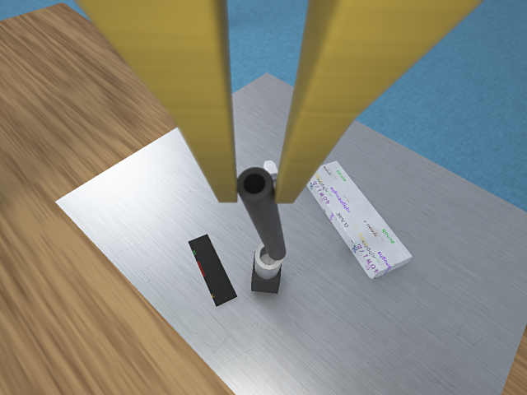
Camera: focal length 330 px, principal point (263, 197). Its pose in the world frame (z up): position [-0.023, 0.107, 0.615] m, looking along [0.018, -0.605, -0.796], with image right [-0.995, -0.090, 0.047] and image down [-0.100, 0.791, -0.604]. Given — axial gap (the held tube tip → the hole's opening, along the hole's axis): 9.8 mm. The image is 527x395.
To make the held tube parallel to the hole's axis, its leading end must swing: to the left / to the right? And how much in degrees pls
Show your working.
Leading end at (277, 251)
50 mm back along its center line: (272, 236)
If it were straight, that would be at (282, 232)
The difference has a component of 10.3 px to the left
At about 1.7 px/mm, that's 10.3 / 1.7 = 6.1 mm
Its back end leans asin(6.1 / 50) = 7° that way, so its leading end points to the right
Final answer: Left, 7°
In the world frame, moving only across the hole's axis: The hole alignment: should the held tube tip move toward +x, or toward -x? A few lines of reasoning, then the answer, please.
Move to the right ≈ -5.5 mm, along [-1.00, -0.10, 0.03]
Move toward the bottom of the picture ≈ 0.4 mm, along [-0.10, 0.96, -0.26]
x: -5.5 × -1.0 + 0.4 × -0.1 = 5.5 mm
Final answer: +x
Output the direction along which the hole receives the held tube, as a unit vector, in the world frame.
[0.00, -0.26, -0.97]
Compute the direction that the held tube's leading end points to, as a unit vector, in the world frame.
[-0.12, -0.31, -0.94]
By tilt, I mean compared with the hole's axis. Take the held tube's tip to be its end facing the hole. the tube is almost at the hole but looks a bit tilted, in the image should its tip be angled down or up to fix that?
its tip should be angled down.
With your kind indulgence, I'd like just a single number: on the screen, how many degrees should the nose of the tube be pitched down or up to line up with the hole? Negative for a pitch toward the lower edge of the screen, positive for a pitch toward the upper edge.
-3°
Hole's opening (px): (269, 254)
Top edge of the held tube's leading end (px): (277, 242)
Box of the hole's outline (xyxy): [260, 246, 278, 264]
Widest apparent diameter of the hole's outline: 18 px
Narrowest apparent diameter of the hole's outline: 18 px
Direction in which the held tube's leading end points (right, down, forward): [0.10, 0.33, 0.94]
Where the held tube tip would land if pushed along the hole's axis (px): (276, 254)
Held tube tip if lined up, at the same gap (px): (269, 252)
